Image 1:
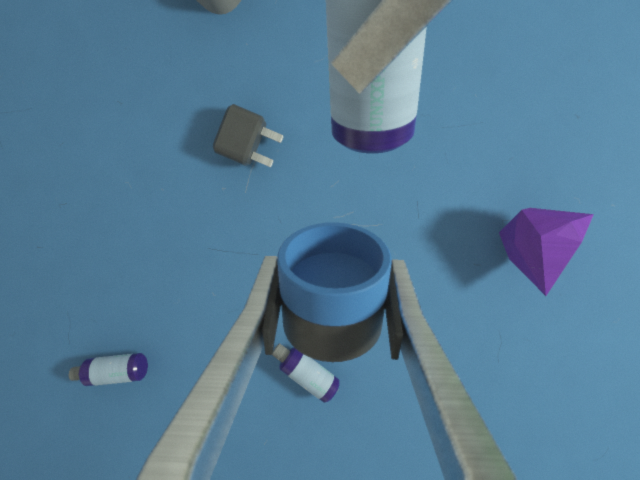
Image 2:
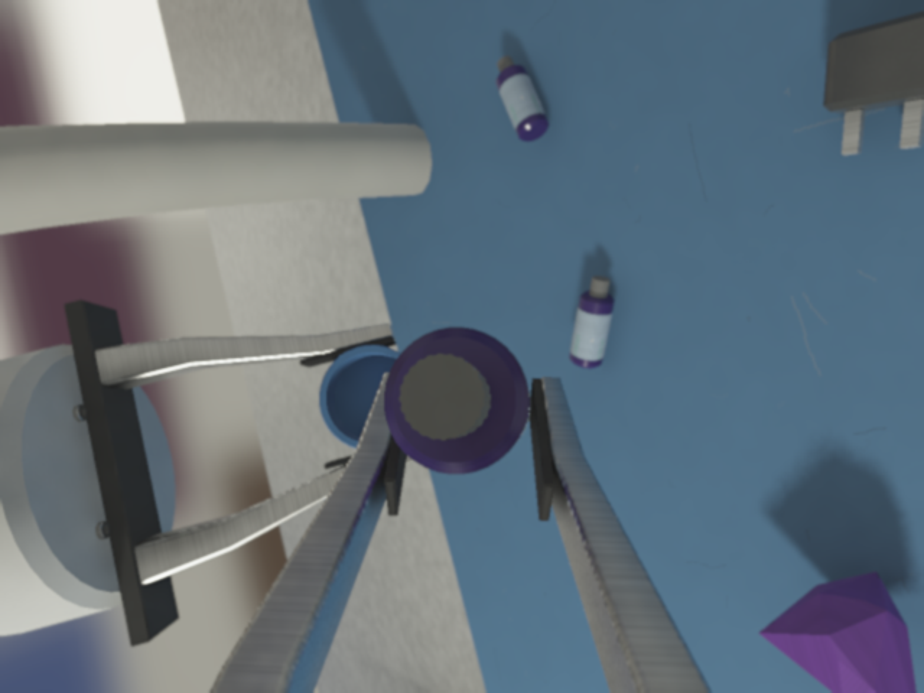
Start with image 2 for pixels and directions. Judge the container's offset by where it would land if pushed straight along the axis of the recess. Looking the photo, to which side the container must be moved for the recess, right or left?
Left
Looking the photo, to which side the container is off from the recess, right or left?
Right
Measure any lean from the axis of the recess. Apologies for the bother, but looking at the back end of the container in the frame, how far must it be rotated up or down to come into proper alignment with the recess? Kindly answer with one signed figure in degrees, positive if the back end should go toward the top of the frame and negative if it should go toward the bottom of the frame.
-2°
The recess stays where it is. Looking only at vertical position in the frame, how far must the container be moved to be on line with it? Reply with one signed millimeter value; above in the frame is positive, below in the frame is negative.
+2 mm
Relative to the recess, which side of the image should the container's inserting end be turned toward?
Left
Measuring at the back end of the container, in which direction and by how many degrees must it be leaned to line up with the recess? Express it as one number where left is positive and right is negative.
-6°
